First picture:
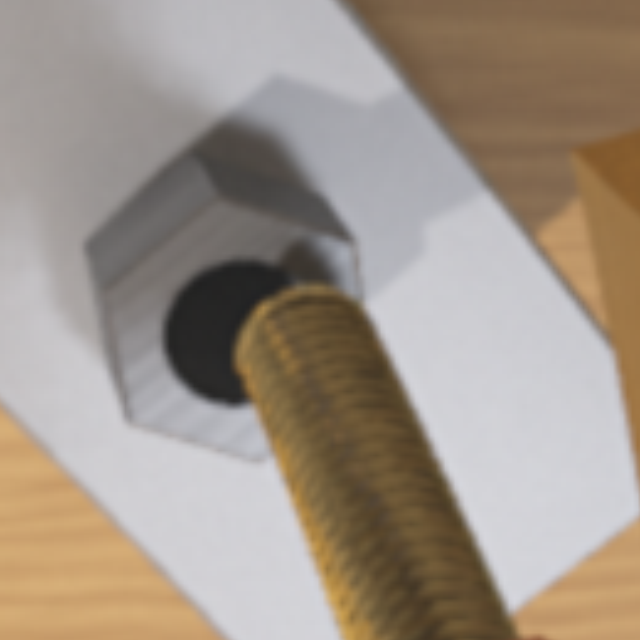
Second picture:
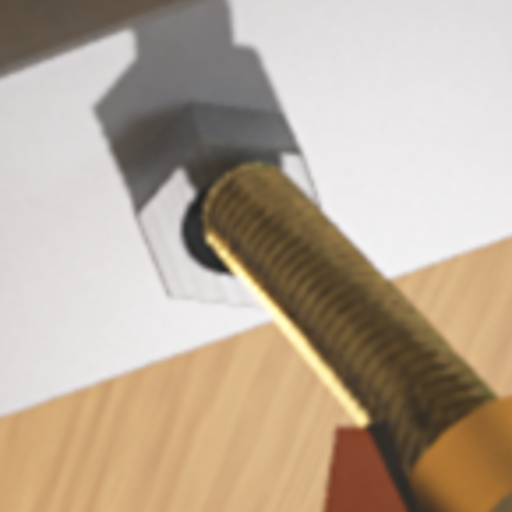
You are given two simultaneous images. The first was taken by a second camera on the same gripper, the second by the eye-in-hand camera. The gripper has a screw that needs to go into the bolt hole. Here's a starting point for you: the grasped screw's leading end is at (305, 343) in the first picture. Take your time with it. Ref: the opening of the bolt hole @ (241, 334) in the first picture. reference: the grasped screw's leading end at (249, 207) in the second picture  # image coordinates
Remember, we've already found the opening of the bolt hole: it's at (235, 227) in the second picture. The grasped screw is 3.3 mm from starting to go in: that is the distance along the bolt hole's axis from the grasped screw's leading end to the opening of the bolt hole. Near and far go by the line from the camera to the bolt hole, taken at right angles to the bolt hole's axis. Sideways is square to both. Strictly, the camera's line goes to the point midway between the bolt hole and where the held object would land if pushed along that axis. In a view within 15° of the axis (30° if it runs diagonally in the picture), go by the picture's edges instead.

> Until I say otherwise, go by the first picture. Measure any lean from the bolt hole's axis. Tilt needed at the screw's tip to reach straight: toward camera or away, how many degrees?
Away, 14°

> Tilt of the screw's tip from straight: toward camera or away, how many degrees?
Toward, 14°
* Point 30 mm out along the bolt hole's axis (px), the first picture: (335, 528)
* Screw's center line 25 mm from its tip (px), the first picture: (410, 590)
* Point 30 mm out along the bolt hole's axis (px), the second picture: (285, 389)
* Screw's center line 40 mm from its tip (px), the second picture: (449, 434)
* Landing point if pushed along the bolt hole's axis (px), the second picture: (244, 192)
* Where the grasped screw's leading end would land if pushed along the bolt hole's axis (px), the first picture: (295, 325)
